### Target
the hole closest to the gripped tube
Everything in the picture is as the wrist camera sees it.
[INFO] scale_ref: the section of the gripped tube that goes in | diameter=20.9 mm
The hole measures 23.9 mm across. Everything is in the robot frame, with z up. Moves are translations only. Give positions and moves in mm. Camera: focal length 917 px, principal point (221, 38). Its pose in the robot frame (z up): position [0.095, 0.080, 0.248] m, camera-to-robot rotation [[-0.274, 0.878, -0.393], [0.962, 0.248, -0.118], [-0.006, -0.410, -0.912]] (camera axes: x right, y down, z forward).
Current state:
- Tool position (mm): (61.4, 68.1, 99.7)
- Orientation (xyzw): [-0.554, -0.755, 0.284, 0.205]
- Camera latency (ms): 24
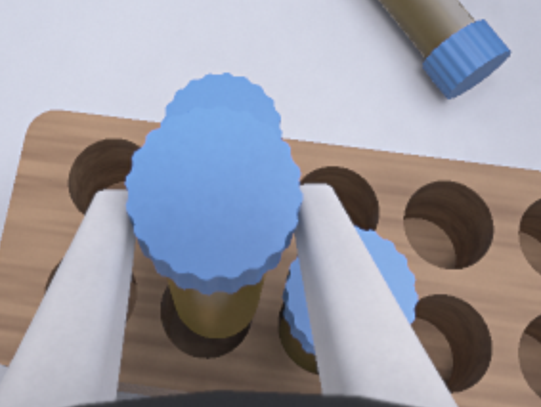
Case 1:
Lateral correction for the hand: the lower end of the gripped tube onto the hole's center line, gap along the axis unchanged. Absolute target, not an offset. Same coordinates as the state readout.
(64.1, 66.2, 99.7)
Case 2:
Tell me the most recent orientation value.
[-0.554, -0.755, 0.284, 0.205]
